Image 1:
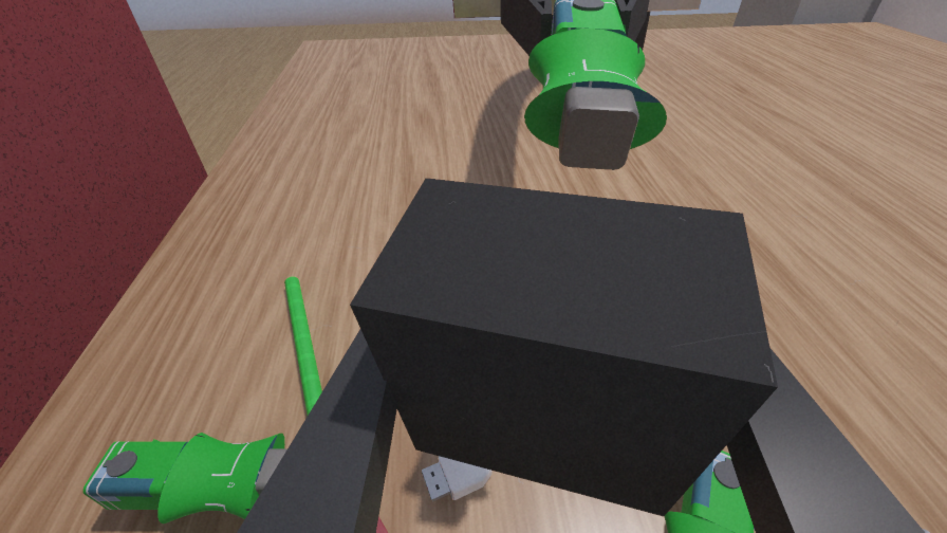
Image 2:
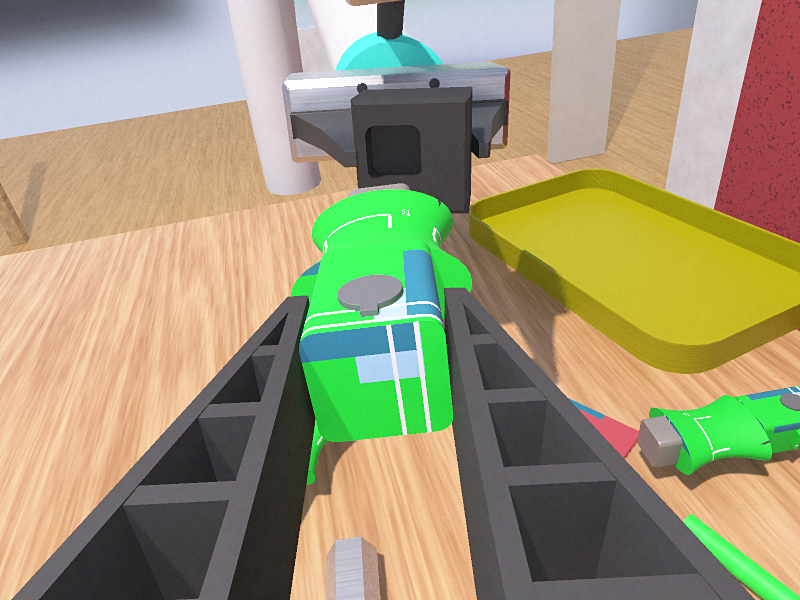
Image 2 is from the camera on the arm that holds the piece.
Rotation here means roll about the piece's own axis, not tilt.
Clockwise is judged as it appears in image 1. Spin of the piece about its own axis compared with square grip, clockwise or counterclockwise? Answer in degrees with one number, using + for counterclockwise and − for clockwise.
-4
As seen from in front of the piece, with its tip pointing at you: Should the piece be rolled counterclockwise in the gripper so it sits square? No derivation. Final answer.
Yes
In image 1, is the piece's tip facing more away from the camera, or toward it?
Toward
